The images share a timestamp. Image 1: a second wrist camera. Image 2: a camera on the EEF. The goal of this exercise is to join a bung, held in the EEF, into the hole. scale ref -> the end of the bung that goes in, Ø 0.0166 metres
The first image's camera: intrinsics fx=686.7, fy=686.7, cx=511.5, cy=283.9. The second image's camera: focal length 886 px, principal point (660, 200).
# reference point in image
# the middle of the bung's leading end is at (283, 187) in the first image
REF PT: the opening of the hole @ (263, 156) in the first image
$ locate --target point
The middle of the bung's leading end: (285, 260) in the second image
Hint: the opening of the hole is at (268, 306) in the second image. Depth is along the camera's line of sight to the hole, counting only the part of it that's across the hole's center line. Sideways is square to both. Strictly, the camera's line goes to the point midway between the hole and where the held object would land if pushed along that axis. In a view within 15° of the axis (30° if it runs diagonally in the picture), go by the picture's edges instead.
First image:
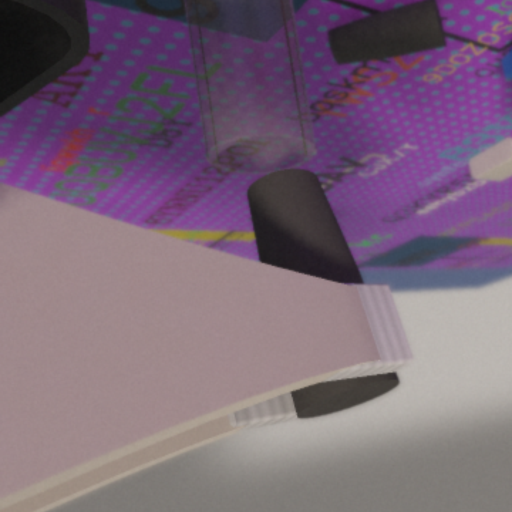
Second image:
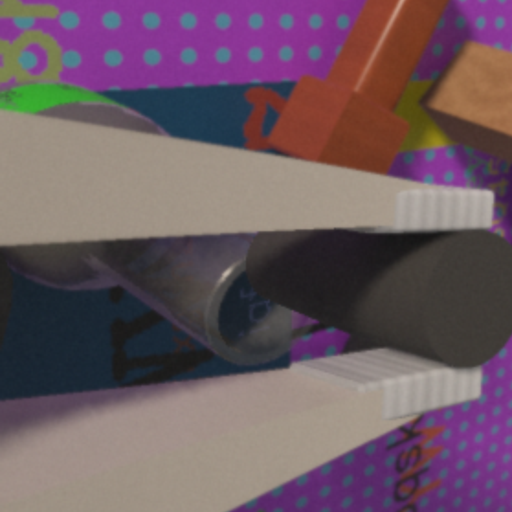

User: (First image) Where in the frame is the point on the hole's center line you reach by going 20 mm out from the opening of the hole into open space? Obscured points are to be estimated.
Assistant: (277, 251)

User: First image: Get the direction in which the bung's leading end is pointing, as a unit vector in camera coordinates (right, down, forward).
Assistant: [-0.35, -0.90, 0.25]

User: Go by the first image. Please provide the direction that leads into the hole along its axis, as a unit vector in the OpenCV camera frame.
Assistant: [-0.19, -0.97, 0.14]

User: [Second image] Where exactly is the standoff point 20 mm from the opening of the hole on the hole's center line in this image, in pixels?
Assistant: (339, 350)

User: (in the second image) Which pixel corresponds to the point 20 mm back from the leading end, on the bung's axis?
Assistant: (370, 277)

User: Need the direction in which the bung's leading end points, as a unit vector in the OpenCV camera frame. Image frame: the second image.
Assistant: [-0.83, -0.08, 0.55]

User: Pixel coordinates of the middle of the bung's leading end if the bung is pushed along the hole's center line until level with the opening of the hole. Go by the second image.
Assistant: (244, 237)

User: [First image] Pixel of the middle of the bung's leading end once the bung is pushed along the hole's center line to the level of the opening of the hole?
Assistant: (274, 127)

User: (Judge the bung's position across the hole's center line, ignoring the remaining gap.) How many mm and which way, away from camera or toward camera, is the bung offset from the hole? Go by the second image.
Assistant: 11.9 mm toward the camera.

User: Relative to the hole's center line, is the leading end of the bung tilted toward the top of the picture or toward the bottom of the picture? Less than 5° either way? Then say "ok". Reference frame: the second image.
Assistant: down

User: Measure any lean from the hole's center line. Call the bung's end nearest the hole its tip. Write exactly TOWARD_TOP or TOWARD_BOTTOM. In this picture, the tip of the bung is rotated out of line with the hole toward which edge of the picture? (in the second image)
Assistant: TOWARD_BOTTOM

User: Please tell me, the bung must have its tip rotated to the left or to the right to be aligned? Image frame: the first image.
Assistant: To the right.

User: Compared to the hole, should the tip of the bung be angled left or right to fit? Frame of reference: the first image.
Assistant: Right.
